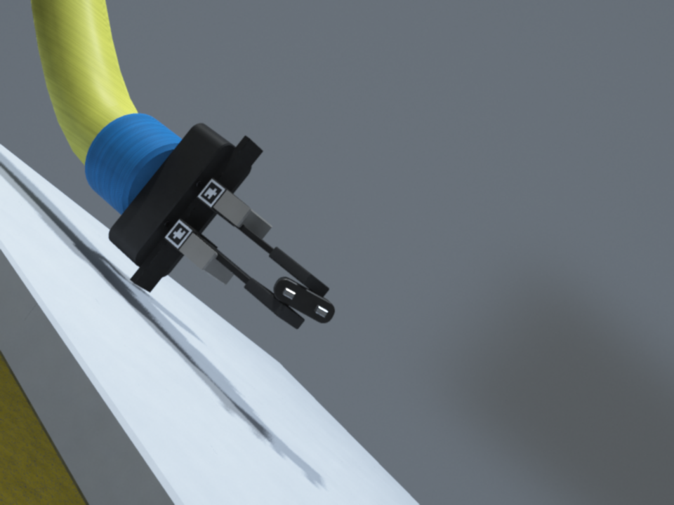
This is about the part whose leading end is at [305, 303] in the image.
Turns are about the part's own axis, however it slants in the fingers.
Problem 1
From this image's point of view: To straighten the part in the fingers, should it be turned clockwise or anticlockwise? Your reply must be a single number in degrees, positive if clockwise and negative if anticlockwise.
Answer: 9.2
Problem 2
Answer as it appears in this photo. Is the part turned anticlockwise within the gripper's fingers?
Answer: yes
